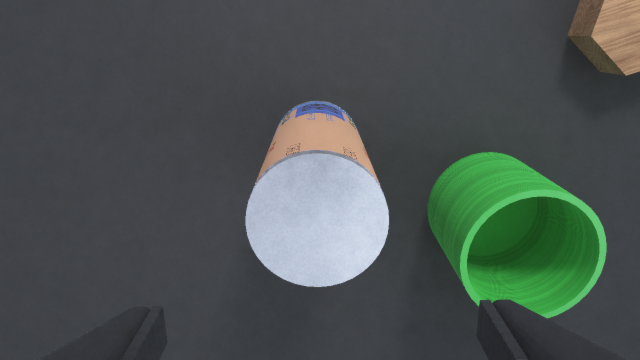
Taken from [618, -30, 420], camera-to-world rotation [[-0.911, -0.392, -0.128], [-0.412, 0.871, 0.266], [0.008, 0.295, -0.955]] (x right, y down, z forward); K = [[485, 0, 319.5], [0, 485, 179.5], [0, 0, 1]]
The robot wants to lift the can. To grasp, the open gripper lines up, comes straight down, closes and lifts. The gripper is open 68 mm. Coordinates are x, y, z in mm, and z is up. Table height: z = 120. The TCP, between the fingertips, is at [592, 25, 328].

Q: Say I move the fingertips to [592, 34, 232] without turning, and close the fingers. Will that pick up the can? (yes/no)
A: yes

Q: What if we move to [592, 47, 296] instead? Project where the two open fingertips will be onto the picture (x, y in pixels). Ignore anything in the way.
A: [173, 320] and [404, 315]

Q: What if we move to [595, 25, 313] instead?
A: [172, 284] and [447, 279]

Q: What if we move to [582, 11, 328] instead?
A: [230, 288] and [548, 282]

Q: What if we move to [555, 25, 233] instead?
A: [318, 223] and [482, 220]

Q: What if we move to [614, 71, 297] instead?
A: [78, 359] and [305, 354]

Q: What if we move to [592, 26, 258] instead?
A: [223, 211] and [413, 208]
